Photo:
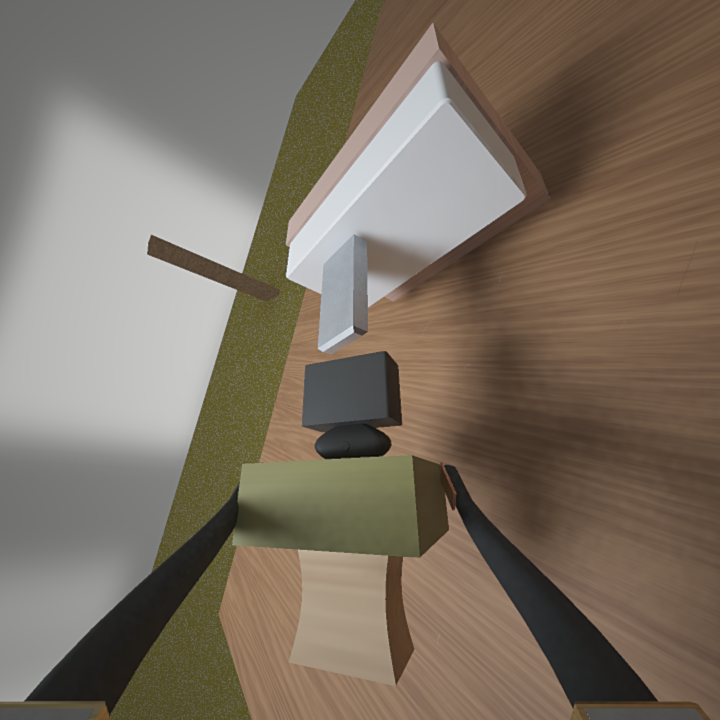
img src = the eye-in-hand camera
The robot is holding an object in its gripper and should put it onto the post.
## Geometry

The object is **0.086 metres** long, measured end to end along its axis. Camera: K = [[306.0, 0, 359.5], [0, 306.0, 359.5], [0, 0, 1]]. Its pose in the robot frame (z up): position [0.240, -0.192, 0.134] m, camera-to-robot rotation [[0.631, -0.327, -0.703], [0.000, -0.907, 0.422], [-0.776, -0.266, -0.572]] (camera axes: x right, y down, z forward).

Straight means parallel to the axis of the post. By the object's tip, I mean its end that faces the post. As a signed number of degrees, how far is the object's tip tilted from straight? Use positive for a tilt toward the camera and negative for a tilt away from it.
+2.5°
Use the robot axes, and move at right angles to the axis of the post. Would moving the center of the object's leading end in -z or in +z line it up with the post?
+z
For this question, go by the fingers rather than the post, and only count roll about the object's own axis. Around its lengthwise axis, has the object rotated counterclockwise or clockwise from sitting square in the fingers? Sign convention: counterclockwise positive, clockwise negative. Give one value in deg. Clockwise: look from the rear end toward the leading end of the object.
22.7
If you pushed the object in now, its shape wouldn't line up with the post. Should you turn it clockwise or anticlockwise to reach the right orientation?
Turn it anticlockwise.
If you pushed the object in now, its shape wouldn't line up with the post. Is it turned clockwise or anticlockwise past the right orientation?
It's turned clockwise past it.
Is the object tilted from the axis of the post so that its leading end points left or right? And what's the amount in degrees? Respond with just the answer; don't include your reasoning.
Left, 1.0°
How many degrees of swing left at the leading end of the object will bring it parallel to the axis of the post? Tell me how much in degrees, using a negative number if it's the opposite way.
-1.0
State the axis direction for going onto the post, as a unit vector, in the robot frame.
[0.00, 1.00, 0.00]
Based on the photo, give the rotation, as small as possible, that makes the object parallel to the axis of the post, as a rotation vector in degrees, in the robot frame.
[-2, 0, 1]
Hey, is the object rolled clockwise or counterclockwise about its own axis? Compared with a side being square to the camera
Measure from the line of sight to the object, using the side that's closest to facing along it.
Counterclockwise
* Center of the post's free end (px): (341, 344)
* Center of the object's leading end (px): (351, 365)
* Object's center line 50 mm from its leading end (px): (352, 509)
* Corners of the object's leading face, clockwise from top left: (303, 364), (386, 349), (399, 365), (324, 377)
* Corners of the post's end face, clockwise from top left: (323, 351), (353, 332), (362, 335), (331, 354)
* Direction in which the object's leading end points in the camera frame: [-0.02, -0.92, 0.38]
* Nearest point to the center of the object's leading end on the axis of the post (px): (340, 367)
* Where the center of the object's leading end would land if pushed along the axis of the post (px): (352, 341)
